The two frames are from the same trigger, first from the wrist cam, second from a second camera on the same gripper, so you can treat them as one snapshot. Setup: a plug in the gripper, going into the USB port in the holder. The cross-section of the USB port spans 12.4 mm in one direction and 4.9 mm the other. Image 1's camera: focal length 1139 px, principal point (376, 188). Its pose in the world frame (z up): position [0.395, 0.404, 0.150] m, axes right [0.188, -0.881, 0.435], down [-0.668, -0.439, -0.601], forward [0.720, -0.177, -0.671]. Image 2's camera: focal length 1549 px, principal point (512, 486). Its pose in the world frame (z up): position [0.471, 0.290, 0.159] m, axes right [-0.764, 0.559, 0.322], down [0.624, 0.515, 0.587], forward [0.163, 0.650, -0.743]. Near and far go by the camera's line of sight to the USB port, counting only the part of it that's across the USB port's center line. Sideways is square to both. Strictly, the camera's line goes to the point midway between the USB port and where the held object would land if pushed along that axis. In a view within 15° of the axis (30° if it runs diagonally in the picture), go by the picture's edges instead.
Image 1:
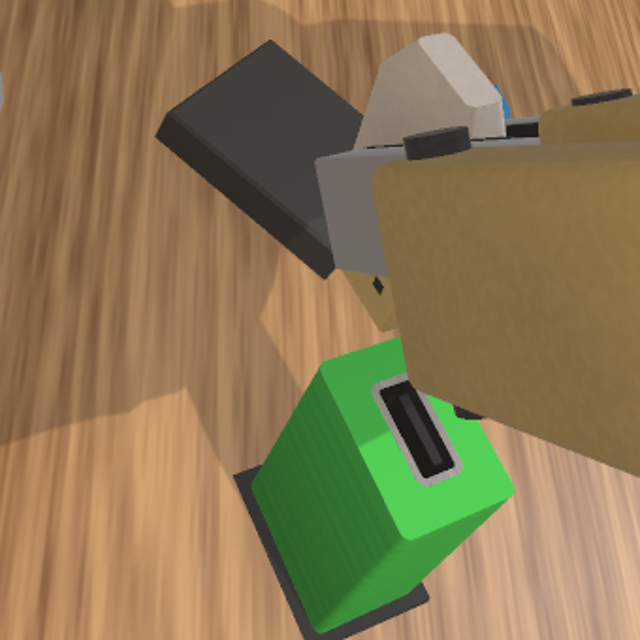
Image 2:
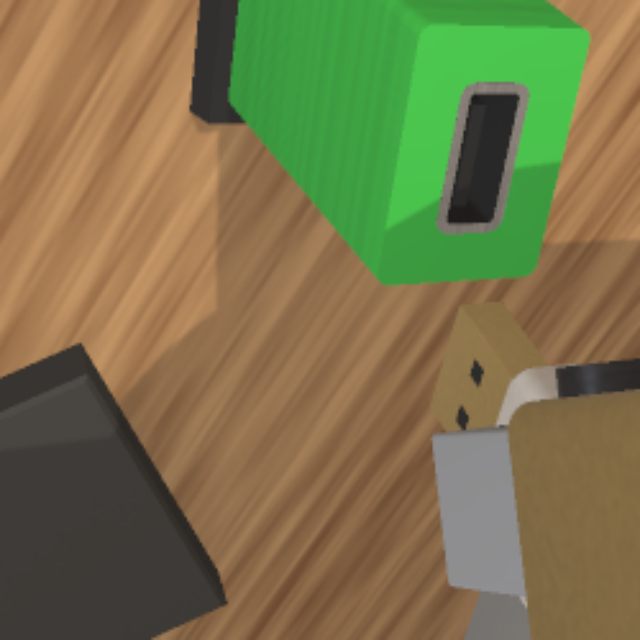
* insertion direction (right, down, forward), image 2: [-0.47, -0.58, 0.67]
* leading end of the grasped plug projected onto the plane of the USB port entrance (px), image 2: (441, 327)

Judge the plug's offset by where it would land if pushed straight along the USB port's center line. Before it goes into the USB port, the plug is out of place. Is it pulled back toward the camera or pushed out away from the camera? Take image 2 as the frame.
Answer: Pushed out

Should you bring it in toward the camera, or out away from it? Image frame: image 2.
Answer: In toward the camera
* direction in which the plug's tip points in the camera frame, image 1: [-0.24, 0.67, 0.70]
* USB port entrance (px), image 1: (416, 428)
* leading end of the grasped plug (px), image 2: (464, 354)
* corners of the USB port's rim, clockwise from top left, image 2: (471, 93), (520, 93), (492, 222), (445, 224)
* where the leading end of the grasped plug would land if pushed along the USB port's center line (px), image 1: (361, 311)
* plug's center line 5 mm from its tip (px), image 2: (488, 388)
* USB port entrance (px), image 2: (482, 159)

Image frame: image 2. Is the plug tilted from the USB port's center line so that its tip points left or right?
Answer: right

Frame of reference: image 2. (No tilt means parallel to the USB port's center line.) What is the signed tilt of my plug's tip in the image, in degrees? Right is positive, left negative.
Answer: 5.2°
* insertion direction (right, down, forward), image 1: [-0.30, 0.58, 0.76]
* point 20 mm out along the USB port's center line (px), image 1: (476, 352)
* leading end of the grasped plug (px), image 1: (372, 292)

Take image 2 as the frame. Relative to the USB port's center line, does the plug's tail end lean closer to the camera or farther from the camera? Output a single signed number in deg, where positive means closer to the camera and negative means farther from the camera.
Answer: -5.3

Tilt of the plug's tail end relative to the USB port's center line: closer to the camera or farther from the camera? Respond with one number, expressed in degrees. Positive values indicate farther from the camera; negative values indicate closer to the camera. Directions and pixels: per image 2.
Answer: +5.3
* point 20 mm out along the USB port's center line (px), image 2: (596, 269)

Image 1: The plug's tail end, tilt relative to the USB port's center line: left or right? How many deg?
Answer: left, 6.5°

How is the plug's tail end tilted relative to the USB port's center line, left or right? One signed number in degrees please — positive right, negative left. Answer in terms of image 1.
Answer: -6.5
